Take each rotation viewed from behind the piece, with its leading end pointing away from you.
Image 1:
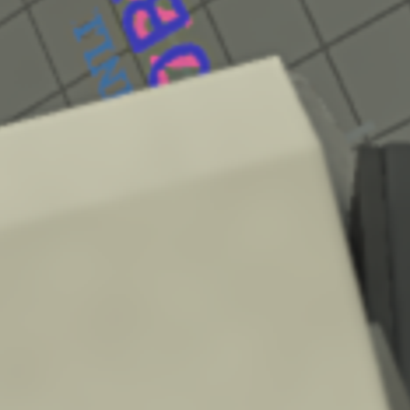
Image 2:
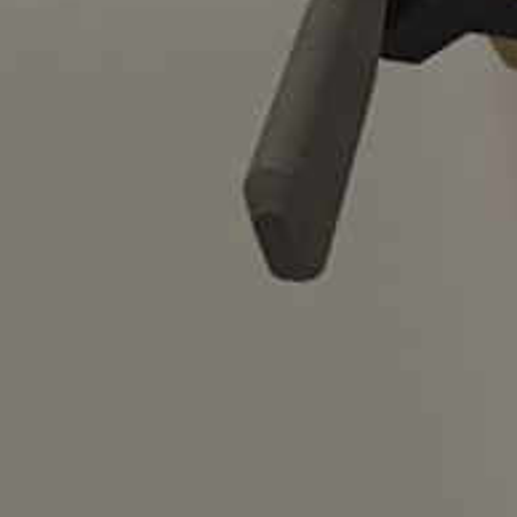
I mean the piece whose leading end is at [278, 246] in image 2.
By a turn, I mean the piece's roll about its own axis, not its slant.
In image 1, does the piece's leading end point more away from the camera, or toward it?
away
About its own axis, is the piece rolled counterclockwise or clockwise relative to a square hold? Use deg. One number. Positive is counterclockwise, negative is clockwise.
15.8
